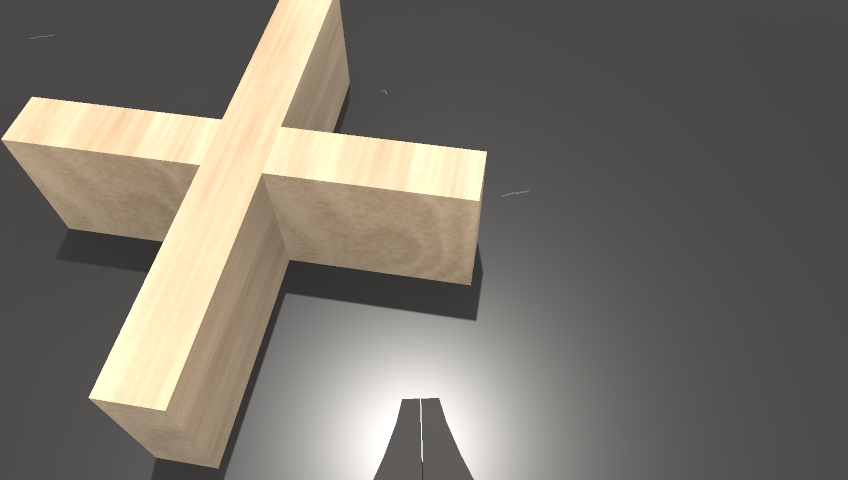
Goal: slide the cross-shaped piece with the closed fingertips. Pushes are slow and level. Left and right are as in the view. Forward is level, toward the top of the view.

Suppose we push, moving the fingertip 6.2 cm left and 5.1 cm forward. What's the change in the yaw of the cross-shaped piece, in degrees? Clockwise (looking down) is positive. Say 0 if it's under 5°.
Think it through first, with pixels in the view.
The push goes from (421, 424) to (169, 219).
In the view, it goes mostly left.
The center of mass is at (257, 193). Projected to the push's height, it's at (258, 197).
The push's line passes below the center of mass.
Pushing left, below the center of mass, turns it clockwise.
Answer: 26

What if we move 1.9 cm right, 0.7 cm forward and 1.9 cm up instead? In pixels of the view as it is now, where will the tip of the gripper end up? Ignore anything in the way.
(524, 351)

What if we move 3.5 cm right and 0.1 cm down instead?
(594, 426)

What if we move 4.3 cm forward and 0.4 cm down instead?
(421, 255)

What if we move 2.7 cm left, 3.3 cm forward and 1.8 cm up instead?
(290, 237)
